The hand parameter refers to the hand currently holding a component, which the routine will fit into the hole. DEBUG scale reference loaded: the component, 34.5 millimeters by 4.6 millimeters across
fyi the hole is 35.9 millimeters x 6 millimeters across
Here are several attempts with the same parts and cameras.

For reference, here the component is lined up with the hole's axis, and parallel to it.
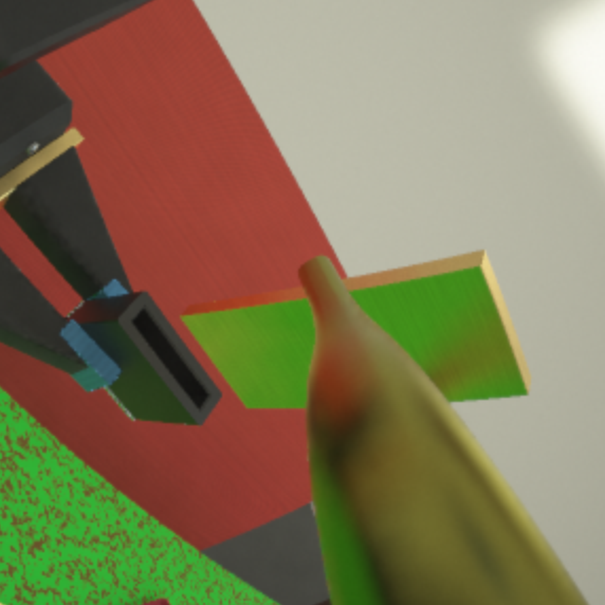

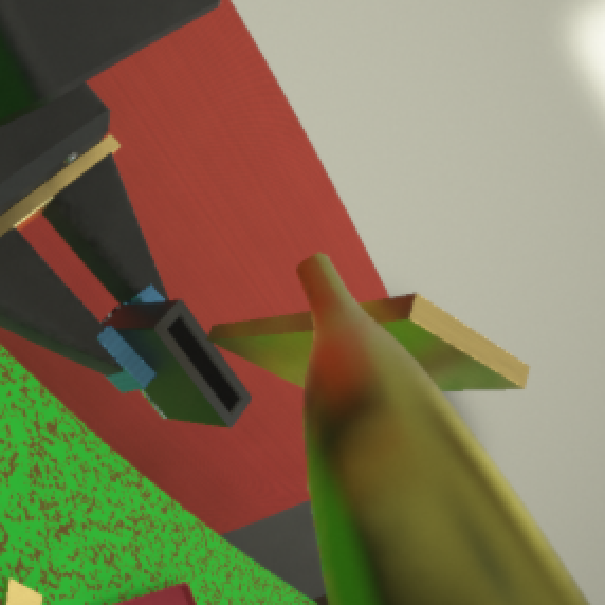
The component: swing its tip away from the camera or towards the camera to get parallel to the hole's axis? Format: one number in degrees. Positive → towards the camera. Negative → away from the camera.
17
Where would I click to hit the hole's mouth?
(206, 366)
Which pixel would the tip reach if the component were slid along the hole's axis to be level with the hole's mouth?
(216, 358)
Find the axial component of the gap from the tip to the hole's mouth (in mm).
18.5 mm
